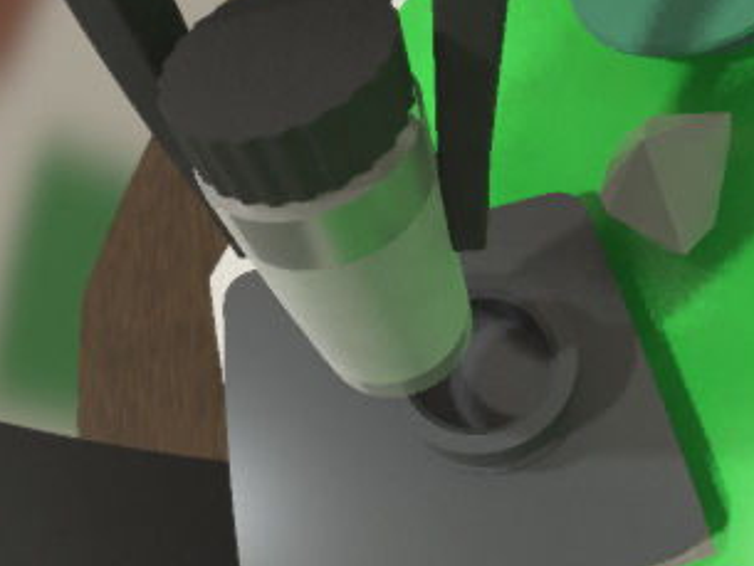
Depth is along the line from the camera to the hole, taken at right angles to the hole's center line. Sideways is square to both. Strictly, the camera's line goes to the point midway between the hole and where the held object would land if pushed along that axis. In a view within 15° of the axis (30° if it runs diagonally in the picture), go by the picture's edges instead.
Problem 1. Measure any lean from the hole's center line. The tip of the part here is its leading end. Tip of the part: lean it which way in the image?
Right
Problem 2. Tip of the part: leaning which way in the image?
Left
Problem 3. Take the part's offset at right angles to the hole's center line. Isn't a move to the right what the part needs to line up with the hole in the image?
Yes
